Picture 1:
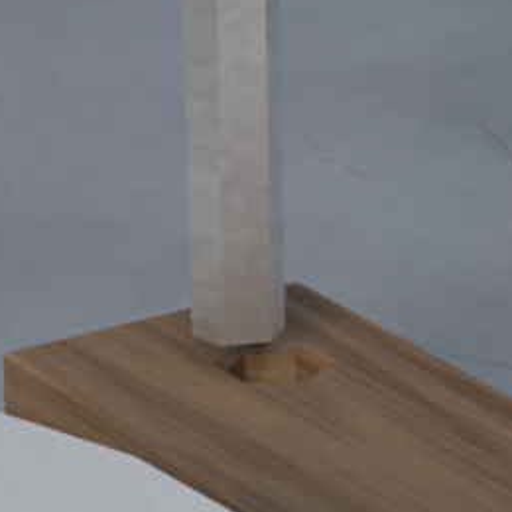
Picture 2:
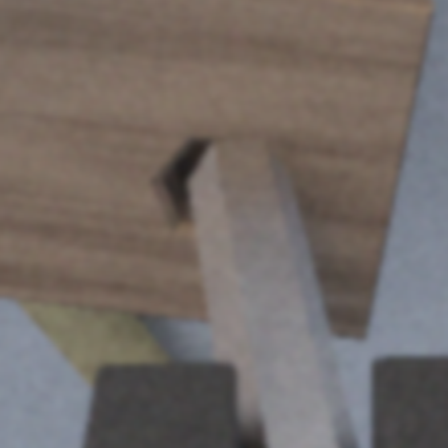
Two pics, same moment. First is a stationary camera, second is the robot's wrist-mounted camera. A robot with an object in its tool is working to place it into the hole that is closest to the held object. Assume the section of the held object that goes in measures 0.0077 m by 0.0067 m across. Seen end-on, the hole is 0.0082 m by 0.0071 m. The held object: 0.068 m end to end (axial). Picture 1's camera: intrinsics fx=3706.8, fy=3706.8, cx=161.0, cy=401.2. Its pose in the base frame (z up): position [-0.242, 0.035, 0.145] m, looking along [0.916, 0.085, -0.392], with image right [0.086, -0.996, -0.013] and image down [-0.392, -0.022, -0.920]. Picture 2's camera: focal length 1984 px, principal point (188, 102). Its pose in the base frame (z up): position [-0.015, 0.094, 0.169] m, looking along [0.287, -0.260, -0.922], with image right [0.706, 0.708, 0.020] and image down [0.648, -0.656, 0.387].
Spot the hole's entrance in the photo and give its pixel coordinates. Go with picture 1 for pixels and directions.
(273, 361)
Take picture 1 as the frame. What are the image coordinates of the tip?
(238, 336)
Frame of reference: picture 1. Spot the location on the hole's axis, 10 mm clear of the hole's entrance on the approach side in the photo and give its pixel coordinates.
(273, 246)
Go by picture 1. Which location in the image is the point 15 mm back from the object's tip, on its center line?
(235, 157)
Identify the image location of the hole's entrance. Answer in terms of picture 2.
(214, 189)
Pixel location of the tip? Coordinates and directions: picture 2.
(239, 177)
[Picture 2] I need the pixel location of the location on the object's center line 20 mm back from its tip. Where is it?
(265, 308)
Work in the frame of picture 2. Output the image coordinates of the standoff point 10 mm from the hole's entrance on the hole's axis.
(218, 248)
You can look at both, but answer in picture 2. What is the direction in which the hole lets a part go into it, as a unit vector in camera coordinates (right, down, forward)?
[-0.02, -0.39, 0.92]
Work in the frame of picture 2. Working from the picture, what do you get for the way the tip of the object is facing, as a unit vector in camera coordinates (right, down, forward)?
[-0.06, -0.41, 0.91]
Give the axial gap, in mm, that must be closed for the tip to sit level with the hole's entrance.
2.3 mm
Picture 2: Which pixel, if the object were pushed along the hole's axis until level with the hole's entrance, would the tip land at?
(237, 164)
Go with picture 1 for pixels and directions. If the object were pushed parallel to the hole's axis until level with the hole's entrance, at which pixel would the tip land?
(238, 362)
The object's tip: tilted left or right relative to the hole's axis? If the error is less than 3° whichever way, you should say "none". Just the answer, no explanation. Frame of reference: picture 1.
none
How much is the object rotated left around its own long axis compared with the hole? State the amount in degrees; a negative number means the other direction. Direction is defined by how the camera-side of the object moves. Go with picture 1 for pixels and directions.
-10
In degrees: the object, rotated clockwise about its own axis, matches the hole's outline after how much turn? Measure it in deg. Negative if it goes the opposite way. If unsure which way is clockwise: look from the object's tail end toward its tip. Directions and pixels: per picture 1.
+10
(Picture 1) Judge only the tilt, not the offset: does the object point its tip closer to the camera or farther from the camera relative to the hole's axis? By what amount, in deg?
3° closer
